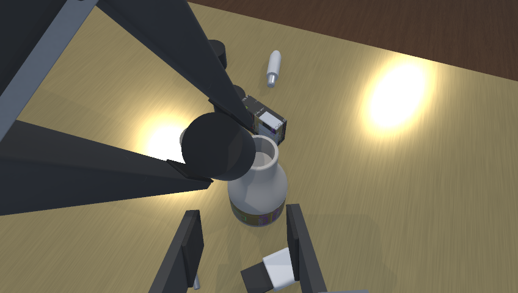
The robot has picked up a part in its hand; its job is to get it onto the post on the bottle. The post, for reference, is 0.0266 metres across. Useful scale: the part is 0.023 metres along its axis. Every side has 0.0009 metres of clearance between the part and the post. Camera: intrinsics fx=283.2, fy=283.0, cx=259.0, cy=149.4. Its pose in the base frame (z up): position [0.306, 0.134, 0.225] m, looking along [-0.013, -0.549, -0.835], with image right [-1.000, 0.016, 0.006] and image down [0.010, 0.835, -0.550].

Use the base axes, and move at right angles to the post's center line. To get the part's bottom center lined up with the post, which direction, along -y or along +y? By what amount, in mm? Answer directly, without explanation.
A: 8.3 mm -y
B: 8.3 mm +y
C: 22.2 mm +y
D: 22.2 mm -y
A
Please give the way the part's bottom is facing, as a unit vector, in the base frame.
[-0.27, -0.36, -0.89]
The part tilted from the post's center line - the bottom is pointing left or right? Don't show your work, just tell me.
Right
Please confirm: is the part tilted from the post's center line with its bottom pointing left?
No
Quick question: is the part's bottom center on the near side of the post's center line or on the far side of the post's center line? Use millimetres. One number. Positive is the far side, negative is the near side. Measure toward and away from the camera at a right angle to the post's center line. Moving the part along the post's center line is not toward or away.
-6.9
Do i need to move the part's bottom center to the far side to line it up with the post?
Yes
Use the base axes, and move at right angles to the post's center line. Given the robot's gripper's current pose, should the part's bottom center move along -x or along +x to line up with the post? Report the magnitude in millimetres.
16.7 mm -x
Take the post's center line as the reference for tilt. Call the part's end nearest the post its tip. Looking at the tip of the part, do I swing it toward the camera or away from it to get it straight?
Toward
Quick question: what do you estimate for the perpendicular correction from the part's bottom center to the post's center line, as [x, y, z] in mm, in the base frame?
[-16.7, -8.3, 0.0]
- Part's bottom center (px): (228, 152)
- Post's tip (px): (257, 151)
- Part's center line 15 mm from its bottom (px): (217, 147)
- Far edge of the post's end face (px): (255, 135)
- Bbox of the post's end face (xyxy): [237, 135, 277, 169]
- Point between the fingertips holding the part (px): (221, 148)
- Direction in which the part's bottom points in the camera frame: [0.26, 0.18, 0.95]
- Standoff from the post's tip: 12.3 mm
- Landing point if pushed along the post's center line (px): (230, 163)
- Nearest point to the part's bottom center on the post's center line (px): (257, 140)
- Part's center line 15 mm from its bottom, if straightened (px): (225, 136)
